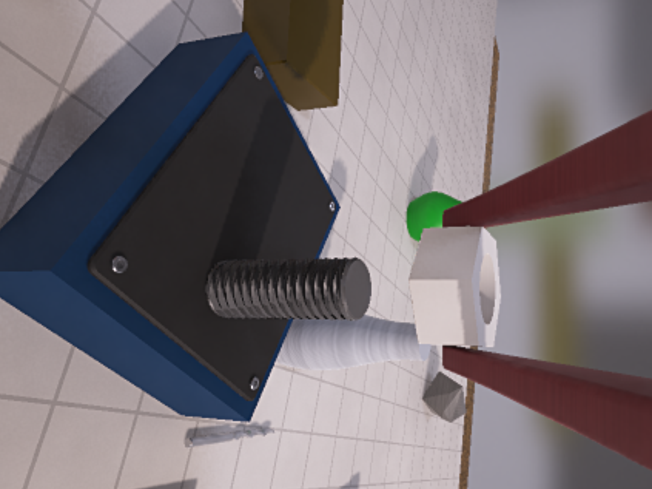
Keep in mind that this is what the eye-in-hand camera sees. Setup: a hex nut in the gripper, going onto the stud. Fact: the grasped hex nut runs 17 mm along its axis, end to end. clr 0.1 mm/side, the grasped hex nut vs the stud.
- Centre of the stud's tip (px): (359, 289)
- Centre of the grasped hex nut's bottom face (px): (431, 289)
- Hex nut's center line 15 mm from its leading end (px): (481, 289)
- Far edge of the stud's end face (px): (371, 289)
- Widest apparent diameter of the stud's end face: 58 px
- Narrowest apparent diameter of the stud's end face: 26 px
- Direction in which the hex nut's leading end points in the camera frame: [-0.95, 0.01, 0.31]
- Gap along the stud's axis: 23.8 mm
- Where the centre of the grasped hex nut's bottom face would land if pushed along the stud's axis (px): (357, 288)
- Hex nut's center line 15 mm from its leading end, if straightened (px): (481, 289)
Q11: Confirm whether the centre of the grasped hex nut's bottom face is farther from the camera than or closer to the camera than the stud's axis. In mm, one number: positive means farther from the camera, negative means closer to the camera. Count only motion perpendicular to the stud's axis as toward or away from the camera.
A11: -1.0
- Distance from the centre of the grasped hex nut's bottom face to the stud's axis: 1.0 mm
